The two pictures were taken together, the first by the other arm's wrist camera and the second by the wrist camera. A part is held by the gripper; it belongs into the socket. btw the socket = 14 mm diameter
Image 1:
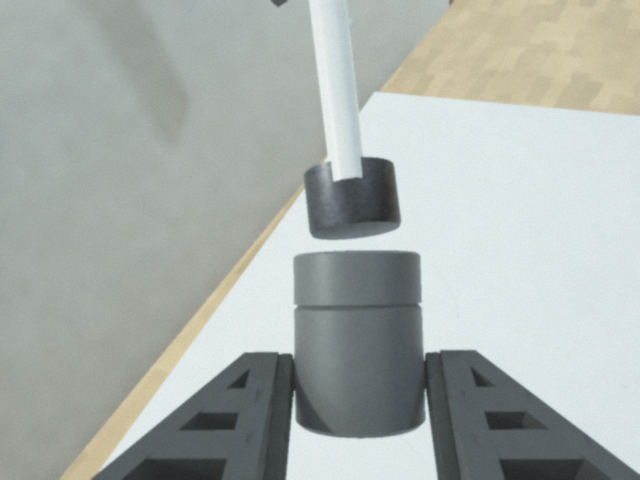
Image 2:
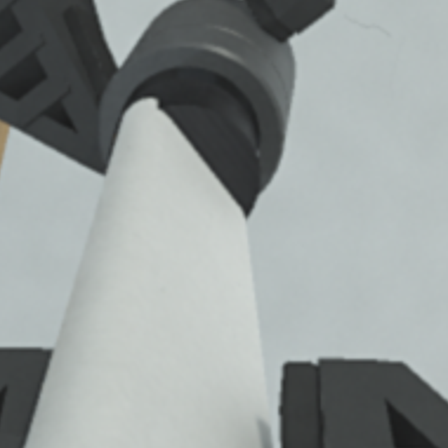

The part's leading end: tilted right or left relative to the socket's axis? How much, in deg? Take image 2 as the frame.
Left, 6°
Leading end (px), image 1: x=355, y=231
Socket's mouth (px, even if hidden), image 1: x=356, y=254
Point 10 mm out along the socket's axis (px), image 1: x=355, y=187
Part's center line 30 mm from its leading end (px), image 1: x=333, y=43
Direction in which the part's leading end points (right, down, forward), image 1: [0.10, 0.98, -0.15]
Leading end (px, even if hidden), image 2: x=184, y=145
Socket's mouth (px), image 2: x=188, y=134
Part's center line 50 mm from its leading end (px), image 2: x=169, y=424
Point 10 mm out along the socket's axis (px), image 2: x=174, y=169
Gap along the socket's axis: 3.4 mm
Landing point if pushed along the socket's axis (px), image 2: x=189, y=134
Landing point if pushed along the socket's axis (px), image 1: x=356, y=254

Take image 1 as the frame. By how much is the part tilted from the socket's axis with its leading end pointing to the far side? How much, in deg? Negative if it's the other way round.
-4

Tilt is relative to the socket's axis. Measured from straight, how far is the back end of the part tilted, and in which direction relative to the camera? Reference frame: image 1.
4°, away from the camera

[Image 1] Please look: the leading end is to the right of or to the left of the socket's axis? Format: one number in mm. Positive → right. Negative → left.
0.0
